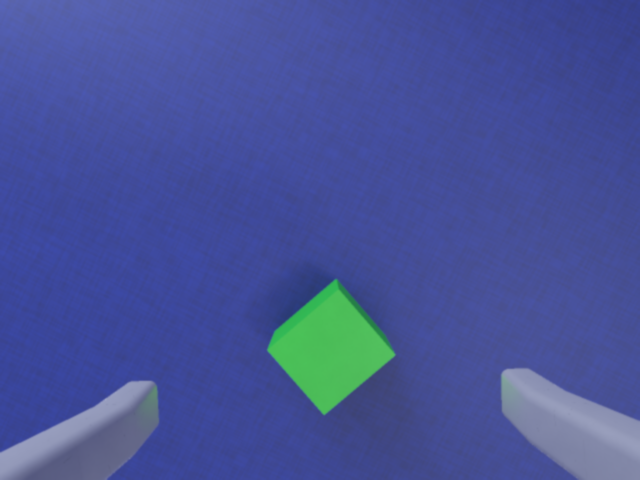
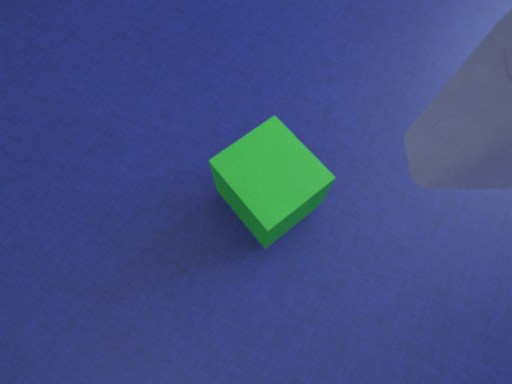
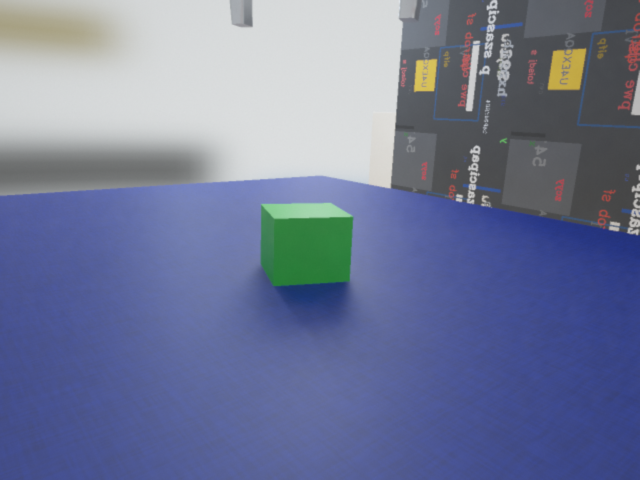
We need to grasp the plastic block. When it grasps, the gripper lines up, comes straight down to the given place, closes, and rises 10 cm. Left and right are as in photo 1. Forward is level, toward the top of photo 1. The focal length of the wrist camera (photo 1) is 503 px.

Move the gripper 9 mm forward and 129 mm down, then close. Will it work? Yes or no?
No

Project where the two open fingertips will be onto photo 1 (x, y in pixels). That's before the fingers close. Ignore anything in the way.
(236, 297) and (416, 291)
